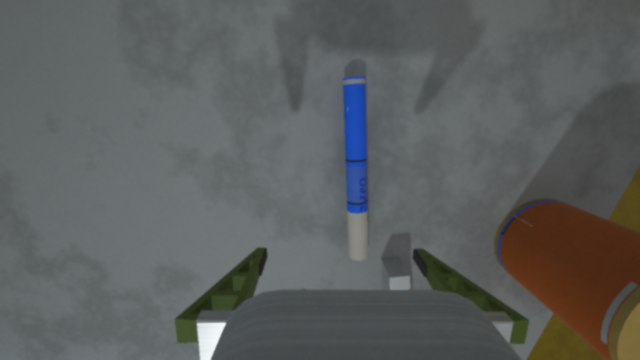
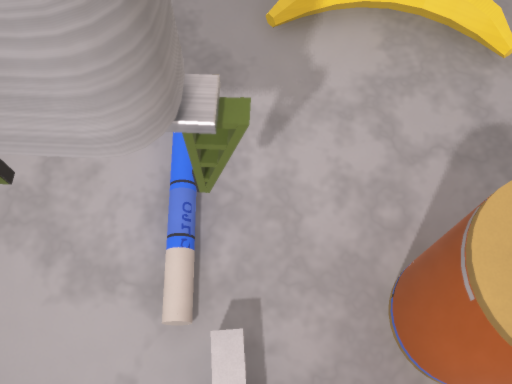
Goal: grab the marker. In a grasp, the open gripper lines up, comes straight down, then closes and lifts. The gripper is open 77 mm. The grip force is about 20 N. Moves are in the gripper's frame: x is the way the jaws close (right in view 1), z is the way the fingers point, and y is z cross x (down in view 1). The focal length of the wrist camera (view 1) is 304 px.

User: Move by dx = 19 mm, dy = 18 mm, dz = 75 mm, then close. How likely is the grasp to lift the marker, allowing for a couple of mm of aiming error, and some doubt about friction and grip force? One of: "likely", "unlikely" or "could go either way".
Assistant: unlikely

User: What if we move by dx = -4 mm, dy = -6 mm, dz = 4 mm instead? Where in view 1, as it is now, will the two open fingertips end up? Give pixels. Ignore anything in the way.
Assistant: (261, 238) and (404, 239)

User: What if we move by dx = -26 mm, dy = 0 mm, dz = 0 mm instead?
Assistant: (218, 252) and (364, 253)
